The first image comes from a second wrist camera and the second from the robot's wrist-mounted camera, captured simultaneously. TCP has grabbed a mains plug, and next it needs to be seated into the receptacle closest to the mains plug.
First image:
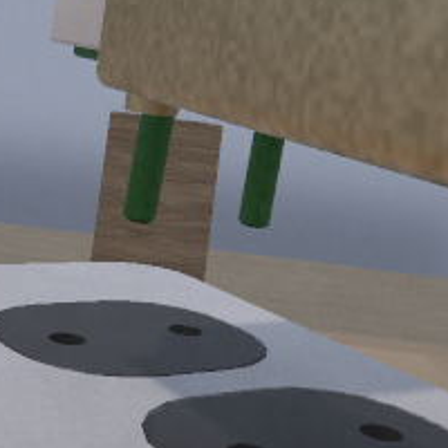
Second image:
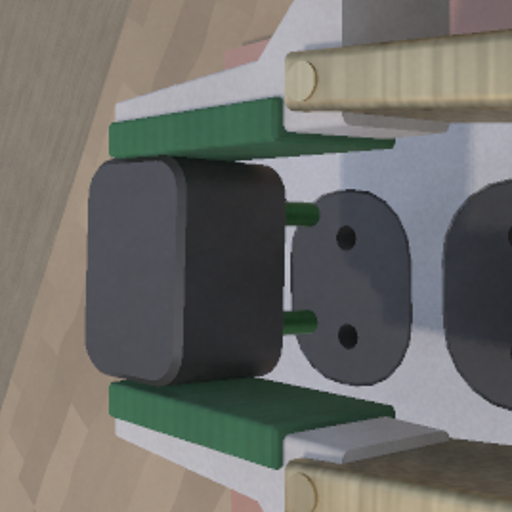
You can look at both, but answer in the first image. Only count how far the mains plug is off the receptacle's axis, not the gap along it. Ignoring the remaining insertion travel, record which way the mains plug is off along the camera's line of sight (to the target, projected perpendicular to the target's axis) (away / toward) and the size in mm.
Toward, 2.5 mm
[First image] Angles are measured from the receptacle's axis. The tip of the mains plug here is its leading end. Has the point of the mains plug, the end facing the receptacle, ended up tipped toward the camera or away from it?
Away from it
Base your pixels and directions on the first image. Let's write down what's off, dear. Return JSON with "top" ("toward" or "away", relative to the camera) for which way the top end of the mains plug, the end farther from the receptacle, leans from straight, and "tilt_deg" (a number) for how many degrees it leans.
{"top": "toward", "tilt_deg": 2}
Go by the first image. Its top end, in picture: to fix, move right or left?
left
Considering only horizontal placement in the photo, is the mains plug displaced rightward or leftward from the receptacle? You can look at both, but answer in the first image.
It's displaced rightward.
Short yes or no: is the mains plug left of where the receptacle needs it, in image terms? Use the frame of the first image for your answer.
No
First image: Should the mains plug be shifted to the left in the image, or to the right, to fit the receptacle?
It should be shifted to the left.
